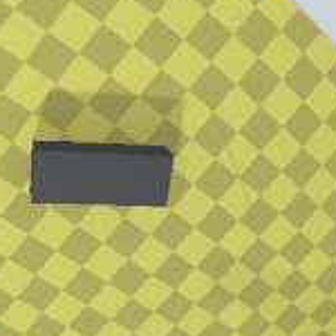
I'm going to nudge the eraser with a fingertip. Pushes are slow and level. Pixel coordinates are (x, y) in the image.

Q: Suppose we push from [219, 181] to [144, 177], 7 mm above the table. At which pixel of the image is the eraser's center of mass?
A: [100, 173]

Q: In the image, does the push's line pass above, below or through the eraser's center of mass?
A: Through it

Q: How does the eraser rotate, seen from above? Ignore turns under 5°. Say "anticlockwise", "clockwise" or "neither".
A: neither
